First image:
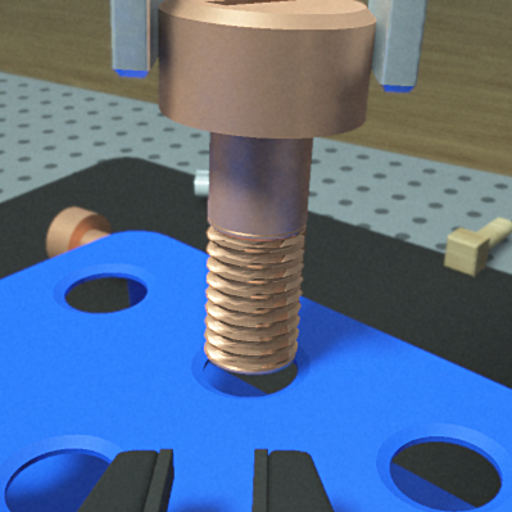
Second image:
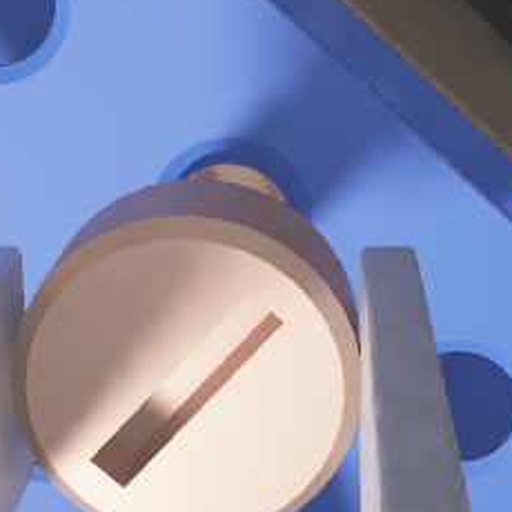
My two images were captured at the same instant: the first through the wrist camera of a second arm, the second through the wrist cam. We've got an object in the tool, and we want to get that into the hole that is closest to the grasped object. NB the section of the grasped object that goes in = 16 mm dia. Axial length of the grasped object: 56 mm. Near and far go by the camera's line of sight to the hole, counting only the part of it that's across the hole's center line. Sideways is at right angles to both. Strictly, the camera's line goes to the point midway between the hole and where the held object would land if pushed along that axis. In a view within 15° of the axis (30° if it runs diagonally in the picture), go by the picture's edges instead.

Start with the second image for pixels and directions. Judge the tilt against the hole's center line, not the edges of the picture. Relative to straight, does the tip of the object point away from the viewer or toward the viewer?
away
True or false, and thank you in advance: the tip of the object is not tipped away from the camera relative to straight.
False
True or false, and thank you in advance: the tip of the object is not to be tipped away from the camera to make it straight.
True
